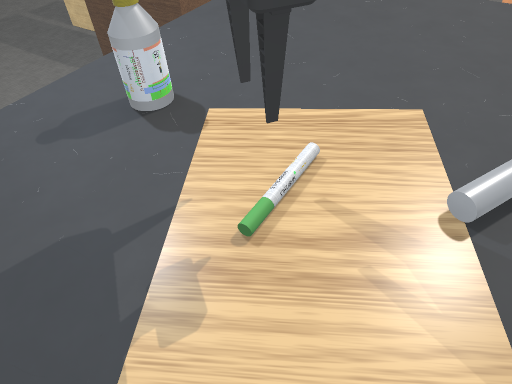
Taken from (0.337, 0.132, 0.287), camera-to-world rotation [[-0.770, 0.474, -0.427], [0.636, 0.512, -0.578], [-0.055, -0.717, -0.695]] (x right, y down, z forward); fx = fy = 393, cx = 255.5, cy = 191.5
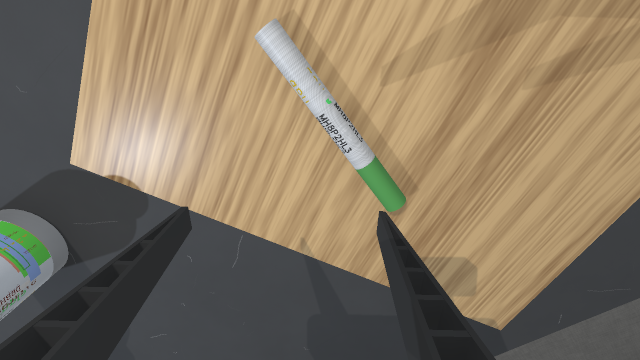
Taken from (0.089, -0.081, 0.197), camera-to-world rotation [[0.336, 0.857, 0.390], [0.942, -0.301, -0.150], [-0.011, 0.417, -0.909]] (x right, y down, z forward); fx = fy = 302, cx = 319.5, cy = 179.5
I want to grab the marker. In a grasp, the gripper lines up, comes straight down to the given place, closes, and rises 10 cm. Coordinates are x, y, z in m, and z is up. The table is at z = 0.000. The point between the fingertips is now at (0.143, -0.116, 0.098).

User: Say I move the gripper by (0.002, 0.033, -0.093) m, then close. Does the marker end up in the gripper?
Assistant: Yes.

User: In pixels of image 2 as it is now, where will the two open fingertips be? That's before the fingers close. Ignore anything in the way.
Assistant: (293, 129) and (403, 131)
